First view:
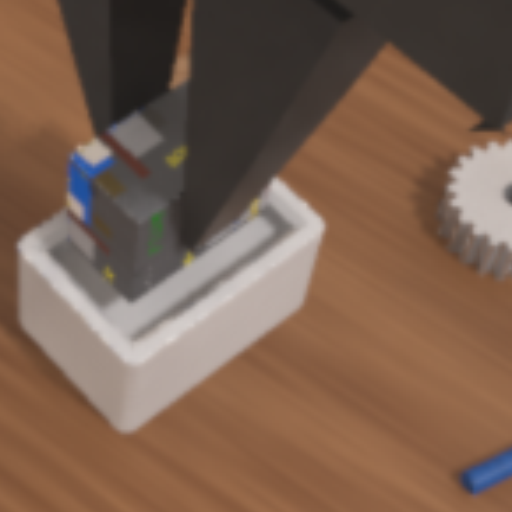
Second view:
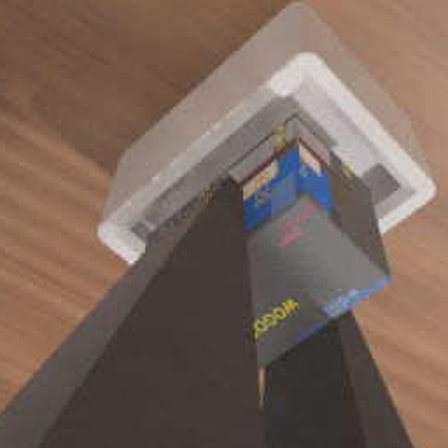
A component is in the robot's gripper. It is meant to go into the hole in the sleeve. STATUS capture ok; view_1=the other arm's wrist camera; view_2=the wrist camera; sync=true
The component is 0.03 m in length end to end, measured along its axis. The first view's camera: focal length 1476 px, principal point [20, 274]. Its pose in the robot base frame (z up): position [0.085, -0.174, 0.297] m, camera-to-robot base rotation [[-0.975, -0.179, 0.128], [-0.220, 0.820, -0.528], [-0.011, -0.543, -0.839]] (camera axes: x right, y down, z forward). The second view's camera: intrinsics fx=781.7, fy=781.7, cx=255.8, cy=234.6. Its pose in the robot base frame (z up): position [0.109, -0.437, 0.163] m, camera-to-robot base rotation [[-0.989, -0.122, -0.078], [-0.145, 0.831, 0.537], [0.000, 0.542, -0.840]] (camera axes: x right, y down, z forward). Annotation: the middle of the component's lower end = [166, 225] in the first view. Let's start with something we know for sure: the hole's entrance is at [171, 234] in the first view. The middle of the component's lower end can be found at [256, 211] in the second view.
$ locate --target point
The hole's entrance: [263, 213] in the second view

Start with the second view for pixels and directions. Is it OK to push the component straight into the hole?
Yes. It's lined up and straight, so slide it straight in.
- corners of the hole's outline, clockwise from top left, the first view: [46, 246], [205, 138], [296, 222], [134, 337]
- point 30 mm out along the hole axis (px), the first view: [183, 148]
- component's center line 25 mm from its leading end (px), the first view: [175, 154]
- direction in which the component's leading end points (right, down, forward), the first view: [0.01, 0.54, 0.84]
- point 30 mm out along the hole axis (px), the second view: [264, 308]
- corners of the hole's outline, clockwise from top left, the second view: [127, 235], [304, 85], [404, 191], [229, 319]
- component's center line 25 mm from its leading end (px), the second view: [256, 288]
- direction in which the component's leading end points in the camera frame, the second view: [0.00, -0.54, 0.84]
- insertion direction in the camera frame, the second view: [0.00, -0.54, 0.84]
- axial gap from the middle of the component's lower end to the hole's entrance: 1.3 mm
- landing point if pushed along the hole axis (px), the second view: [256, 208]
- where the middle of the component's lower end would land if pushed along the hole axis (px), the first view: [165, 228]
